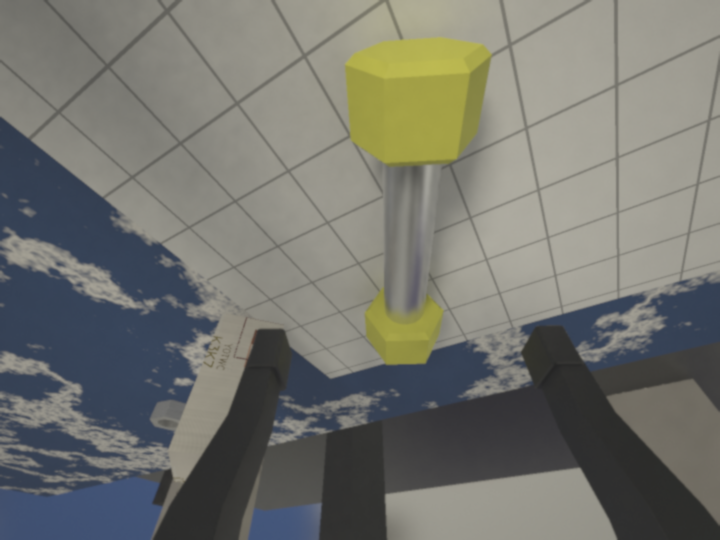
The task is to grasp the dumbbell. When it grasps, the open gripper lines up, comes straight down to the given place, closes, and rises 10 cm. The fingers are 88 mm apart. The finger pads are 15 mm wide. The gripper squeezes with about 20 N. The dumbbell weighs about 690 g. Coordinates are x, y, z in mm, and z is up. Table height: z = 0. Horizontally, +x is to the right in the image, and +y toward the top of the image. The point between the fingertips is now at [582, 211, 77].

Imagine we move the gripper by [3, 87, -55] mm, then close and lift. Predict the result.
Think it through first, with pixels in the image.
Open fingertips: [283, 30] and [571, 21]
Their height above the table: 22 mm
Way in: clear.
The fingers overlap it by 18 mm from their tips.
They meet a corner or a slope.
That's too steep for friction to hold.
Answer: It slips out as the fingers close.

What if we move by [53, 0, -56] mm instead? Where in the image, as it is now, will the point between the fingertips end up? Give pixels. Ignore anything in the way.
[501, 245]

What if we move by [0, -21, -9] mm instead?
[399, 350]

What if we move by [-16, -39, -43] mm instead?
[362, 314]

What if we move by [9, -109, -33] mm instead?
[398, 392]

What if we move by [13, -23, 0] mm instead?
[433, 372]

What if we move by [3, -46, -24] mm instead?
[400, 352]

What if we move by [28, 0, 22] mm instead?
[501, 399]

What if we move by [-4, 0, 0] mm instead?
[395, 340]
